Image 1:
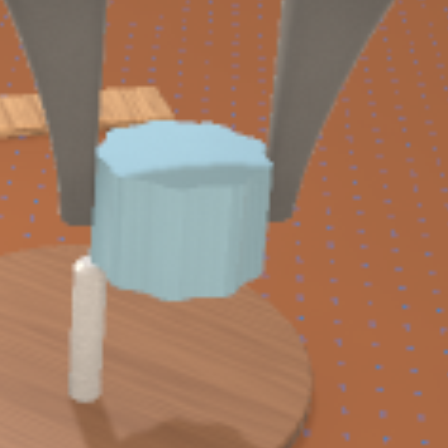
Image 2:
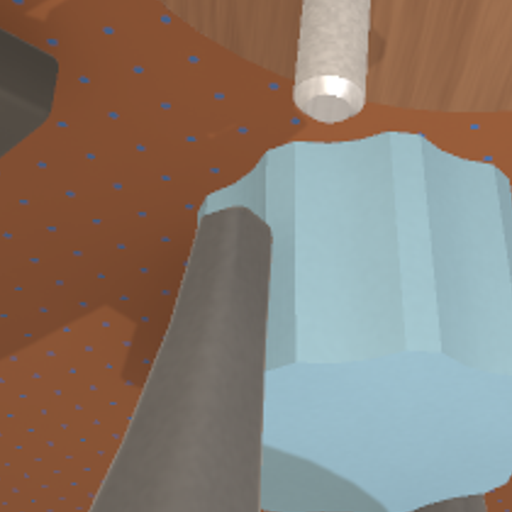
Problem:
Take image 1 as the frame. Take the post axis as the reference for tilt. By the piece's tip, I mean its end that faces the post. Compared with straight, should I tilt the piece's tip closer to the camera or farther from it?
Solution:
Farther from the camera.
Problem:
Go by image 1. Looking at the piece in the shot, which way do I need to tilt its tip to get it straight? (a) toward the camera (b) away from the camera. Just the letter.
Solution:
b
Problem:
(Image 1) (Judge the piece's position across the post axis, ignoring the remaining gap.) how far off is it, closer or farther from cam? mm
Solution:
closer, 2.6 mm
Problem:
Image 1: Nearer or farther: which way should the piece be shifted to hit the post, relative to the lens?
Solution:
Farther
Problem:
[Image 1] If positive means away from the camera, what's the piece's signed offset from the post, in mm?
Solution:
-2.6 mm
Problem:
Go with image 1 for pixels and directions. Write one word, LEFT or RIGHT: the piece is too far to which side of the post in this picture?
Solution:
RIGHT
